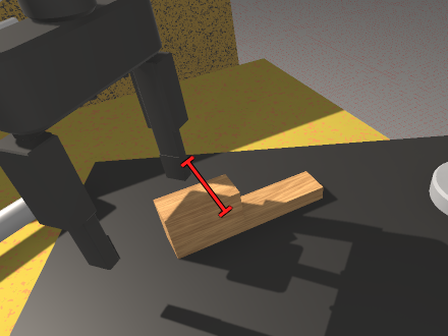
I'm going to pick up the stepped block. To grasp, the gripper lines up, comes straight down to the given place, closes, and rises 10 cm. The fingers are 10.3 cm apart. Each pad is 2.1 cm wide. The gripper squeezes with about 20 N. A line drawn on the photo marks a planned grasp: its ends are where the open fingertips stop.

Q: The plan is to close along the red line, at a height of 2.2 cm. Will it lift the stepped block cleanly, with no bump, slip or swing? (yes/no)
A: no
